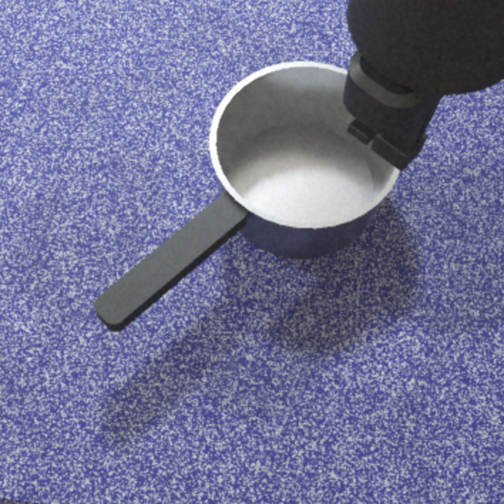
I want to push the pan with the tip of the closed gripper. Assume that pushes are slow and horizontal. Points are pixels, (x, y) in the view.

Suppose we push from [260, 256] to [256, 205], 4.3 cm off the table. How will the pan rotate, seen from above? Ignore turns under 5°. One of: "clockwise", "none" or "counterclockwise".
clockwise
